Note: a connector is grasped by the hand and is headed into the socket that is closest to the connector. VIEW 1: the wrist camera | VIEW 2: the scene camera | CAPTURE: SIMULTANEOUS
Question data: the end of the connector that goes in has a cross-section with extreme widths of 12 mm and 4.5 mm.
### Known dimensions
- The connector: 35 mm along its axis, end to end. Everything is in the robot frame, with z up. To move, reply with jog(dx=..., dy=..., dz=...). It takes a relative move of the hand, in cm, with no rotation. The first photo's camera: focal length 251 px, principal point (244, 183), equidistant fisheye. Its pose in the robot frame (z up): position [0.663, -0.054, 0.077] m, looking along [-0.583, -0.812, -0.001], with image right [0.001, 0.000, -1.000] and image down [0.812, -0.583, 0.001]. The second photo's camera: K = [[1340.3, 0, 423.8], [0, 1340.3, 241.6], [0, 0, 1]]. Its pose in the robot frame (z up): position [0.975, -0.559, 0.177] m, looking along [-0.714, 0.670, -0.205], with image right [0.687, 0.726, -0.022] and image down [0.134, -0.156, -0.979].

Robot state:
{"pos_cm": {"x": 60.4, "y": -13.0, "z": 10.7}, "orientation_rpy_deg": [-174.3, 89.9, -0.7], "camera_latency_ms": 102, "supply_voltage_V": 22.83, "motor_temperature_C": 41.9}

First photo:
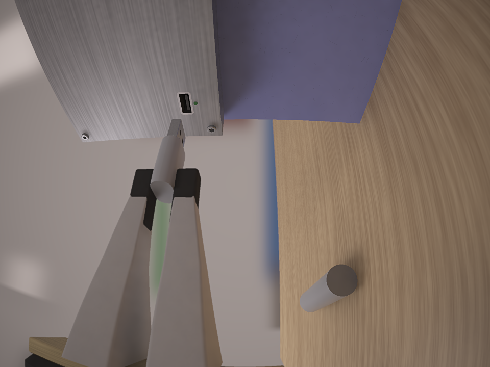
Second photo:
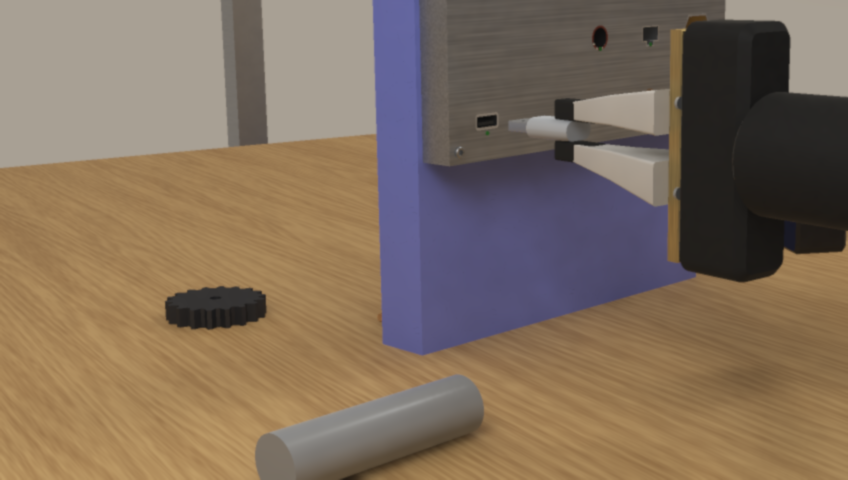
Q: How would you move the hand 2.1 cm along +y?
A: jog(dx=0.0, dy=2.1, dz=0.0)
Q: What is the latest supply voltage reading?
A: 22.83 V
